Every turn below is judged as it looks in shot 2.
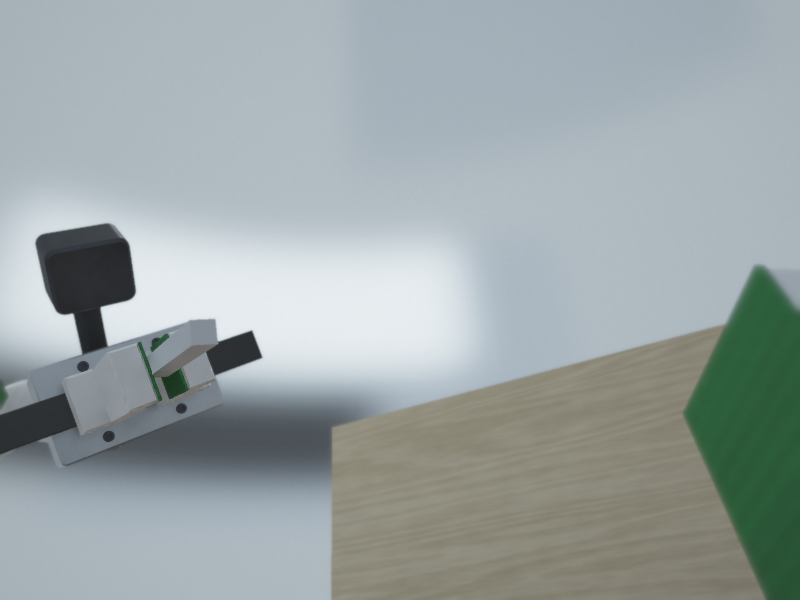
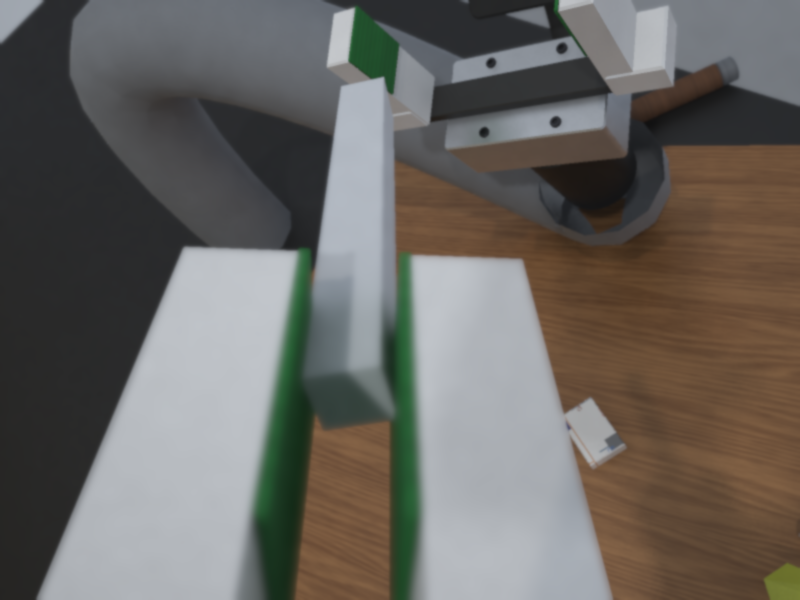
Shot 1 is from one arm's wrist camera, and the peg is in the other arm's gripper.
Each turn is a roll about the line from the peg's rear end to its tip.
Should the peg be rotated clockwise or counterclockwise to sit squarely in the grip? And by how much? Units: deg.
15.1° clockwise

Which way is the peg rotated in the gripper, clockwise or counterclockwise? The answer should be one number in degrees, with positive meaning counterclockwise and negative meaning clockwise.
15.1
